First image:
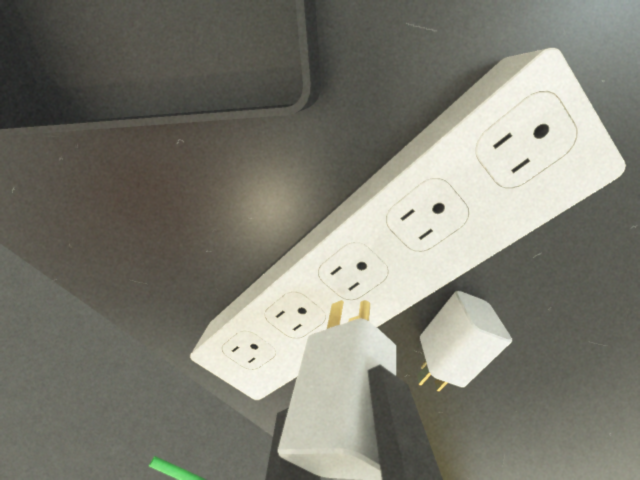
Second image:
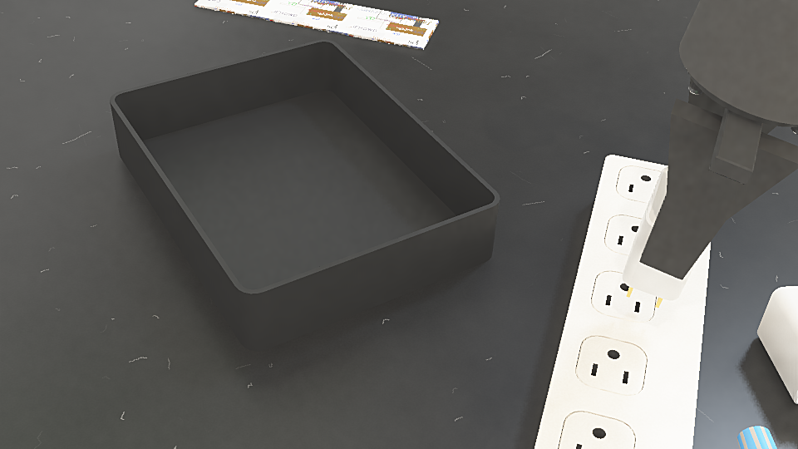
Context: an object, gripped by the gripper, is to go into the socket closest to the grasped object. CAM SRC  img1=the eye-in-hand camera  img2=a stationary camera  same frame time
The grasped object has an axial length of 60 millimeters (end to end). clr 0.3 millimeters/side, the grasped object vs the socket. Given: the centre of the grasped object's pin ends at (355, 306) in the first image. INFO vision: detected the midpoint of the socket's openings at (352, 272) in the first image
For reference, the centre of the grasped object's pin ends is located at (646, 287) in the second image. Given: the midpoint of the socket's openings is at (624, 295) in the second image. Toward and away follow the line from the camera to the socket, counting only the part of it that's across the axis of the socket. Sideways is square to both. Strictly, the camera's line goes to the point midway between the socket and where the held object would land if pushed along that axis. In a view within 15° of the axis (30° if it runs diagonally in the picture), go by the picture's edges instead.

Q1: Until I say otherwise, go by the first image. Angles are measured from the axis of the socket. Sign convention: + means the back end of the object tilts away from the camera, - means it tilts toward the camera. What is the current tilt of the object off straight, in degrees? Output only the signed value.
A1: +12
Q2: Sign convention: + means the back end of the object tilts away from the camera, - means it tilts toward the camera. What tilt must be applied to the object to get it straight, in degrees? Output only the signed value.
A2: -12
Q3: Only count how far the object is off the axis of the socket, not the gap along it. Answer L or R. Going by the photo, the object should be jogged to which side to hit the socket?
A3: L
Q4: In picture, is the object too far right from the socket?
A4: Yes
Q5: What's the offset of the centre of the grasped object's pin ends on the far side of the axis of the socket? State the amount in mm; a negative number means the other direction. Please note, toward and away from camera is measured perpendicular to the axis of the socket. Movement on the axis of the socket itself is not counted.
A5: +10
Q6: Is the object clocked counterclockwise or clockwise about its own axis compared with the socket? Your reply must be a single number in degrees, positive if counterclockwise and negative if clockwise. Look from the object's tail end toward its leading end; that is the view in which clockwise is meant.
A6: -5
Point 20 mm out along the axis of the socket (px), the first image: (352, 299)
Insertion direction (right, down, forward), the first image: [0.09, -0.47, 0.88]
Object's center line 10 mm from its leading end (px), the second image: (652, 274)
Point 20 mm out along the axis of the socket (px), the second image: (633, 262)
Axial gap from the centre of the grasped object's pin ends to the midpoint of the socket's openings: 13 mm
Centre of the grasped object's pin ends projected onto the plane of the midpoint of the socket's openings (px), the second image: (640, 309)
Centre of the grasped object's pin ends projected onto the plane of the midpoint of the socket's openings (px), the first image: (354, 289)
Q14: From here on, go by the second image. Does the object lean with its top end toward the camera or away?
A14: toward
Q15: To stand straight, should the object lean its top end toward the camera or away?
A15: away
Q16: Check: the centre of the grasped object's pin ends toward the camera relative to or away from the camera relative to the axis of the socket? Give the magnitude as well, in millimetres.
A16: 5 mm toward
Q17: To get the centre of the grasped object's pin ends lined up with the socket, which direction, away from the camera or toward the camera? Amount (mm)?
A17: 5 mm away
